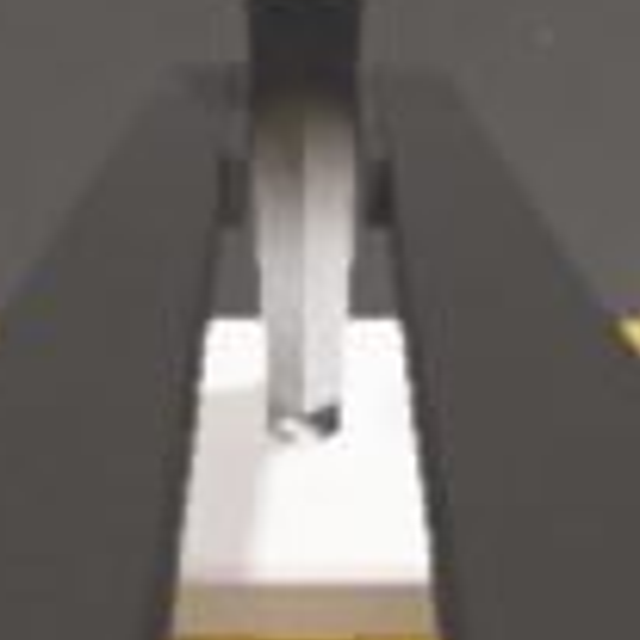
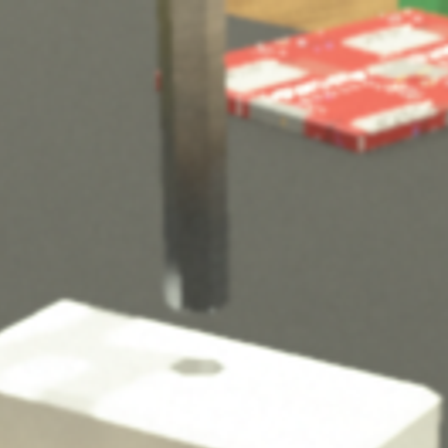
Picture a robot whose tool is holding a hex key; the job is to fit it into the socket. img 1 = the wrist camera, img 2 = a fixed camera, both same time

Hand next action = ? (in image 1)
It's lined up and straight, so slide it straight in.
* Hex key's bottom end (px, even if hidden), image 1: (304, 377)
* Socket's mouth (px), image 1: (304, 412)
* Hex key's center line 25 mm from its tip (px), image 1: (304, 278)
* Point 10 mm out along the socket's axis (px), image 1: (305, 378)
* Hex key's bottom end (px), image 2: (197, 304)
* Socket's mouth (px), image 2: (199, 367)
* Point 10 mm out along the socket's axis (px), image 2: (197, 305)
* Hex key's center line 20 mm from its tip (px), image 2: (194, 173)
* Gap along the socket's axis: 10 mm
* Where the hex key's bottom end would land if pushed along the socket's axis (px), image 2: (198, 367)
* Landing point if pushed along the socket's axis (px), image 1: (304, 411)
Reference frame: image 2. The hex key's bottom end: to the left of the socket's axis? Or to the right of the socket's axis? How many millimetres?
0 mm
